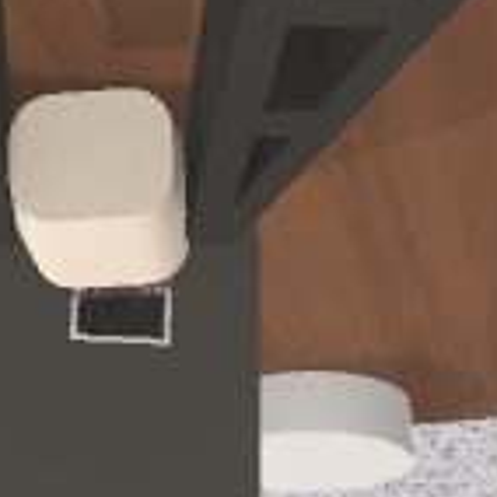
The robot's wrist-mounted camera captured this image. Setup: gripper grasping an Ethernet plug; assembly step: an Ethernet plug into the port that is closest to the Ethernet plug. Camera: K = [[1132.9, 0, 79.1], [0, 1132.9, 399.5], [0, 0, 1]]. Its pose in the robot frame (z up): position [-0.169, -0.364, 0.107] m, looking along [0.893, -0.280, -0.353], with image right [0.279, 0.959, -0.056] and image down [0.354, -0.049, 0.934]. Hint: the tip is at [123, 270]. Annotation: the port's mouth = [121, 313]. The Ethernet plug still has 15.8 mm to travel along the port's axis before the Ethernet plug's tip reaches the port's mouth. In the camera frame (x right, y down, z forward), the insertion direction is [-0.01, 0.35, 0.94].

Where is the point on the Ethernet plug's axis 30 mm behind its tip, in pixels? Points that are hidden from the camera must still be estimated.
[94, 169]
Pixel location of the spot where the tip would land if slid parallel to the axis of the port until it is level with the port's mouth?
[118, 324]
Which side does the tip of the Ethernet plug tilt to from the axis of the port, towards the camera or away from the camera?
Away
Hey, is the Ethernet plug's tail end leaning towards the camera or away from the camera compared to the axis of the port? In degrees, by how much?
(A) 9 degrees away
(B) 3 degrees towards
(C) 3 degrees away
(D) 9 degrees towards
D
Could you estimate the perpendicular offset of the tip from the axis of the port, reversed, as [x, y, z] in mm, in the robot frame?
[0.1, 0.3, -1.6]
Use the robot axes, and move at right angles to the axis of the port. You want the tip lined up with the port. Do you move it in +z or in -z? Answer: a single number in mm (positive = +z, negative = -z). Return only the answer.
-1.6
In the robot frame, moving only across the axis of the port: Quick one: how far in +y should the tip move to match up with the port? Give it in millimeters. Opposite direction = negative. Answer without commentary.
0.3
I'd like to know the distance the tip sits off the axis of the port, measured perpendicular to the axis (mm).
1.7 mm
